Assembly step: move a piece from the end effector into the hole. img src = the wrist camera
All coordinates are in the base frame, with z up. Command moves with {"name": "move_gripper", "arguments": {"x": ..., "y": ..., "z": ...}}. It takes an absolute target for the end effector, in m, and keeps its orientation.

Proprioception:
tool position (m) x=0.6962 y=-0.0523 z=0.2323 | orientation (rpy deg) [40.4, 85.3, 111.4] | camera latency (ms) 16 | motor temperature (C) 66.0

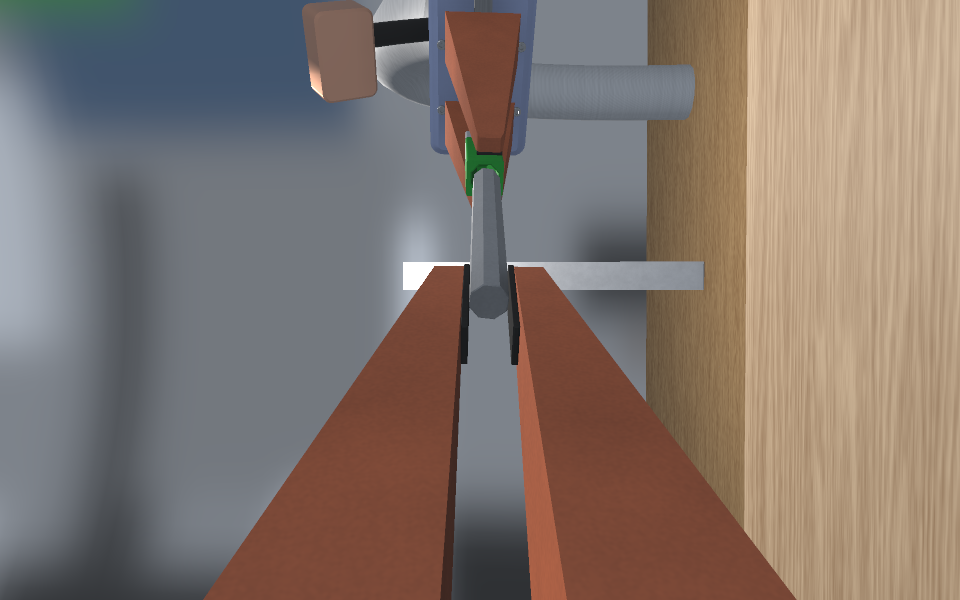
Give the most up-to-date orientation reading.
[40.4, 85.3, 111.4]

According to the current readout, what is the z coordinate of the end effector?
0.2323 m
